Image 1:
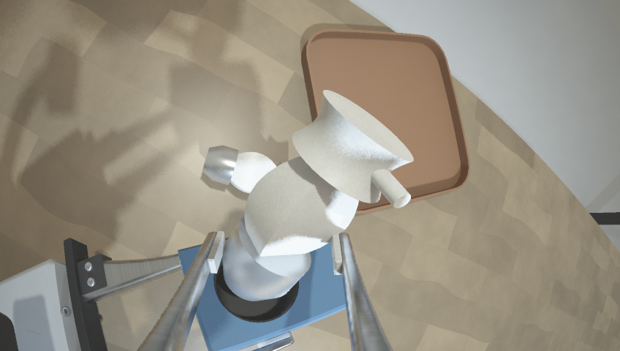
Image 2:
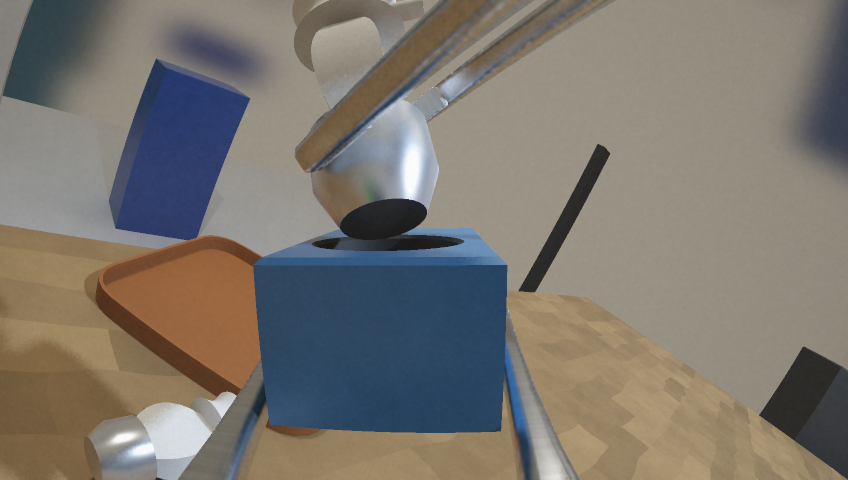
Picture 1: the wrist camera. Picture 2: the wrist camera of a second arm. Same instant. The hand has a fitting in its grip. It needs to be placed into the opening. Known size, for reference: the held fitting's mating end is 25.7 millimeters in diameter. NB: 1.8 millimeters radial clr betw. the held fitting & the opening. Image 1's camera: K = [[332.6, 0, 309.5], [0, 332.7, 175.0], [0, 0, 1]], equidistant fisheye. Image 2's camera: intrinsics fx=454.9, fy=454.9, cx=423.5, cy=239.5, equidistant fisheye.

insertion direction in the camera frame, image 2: [0.01, 0.99, 0.10]
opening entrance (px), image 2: (387, 241)
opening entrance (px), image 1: (256, 280)
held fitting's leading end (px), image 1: (246, 280)
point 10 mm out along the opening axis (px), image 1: (261, 272)
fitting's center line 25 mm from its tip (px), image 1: (284, 232)
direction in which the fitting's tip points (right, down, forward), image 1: [-0.56, 0.73, 0.39]
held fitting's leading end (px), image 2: (384, 220)
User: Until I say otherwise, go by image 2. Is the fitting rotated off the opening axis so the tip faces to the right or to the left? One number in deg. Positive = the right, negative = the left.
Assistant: 9
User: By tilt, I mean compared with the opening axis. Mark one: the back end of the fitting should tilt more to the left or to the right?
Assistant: right
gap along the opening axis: 4 mm
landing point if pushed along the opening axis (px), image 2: (384, 244)
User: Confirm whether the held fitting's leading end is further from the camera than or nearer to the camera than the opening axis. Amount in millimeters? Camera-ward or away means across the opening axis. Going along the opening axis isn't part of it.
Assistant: 4 mm nearer
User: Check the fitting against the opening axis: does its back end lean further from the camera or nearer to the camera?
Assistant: further
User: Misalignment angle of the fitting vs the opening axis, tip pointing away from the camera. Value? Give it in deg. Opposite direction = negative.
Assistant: -29
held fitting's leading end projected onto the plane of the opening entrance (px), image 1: (244, 283)
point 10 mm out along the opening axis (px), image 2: (387, 191)
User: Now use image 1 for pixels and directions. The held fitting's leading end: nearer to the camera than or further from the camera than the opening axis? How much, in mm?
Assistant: 3 mm nearer
